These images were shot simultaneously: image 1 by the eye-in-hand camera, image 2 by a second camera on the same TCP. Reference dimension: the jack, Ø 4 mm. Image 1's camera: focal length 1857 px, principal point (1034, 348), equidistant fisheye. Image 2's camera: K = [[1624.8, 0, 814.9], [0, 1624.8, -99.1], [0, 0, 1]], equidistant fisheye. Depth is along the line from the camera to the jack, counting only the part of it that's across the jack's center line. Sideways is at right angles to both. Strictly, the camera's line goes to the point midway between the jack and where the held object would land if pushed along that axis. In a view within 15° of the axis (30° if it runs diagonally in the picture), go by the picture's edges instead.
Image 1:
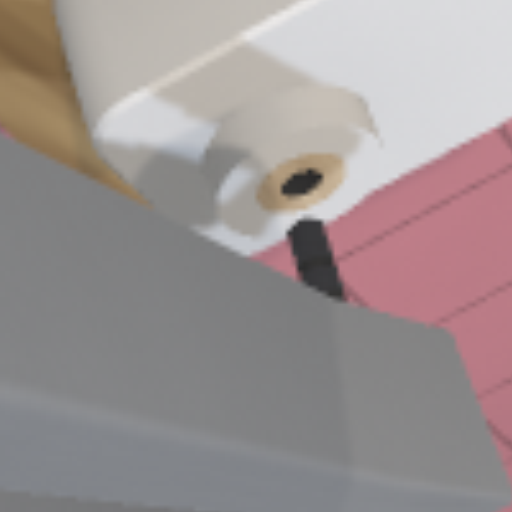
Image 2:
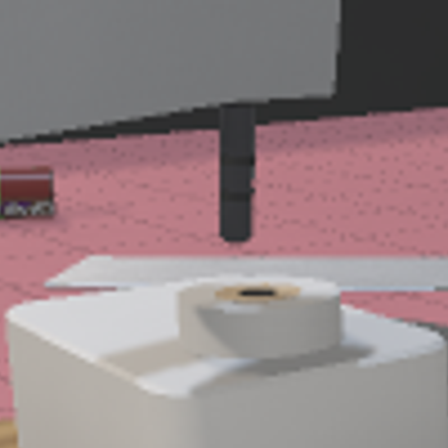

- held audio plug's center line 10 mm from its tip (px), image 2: (237, 140)
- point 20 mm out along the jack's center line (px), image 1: (373, 365)
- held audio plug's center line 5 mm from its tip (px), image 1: (318, 273)
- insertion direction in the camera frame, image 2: [0.02, 1.00, -0.02]
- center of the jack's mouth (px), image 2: (258, 292)
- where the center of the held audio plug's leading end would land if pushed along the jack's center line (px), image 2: (239, 297)

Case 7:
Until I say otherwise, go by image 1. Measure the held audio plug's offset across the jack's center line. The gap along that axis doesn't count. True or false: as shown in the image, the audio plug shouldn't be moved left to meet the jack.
True

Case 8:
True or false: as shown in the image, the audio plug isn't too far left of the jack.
False

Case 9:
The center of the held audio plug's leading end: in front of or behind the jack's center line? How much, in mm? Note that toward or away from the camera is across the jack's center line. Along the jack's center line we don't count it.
in front, 2 mm

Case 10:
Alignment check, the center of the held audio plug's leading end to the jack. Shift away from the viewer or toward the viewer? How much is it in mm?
away, 2 mm
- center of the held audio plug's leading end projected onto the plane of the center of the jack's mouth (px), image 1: (285, 175)

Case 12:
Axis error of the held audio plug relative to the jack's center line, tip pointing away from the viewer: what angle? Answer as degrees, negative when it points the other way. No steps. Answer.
-2.7
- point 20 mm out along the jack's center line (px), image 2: (247, 92)
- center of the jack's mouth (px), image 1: (301, 183)
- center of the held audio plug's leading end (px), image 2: (235, 240)
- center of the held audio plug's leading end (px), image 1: (304, 225)

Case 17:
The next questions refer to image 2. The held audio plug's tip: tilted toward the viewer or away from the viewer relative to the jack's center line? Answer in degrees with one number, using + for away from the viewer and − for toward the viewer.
3.1
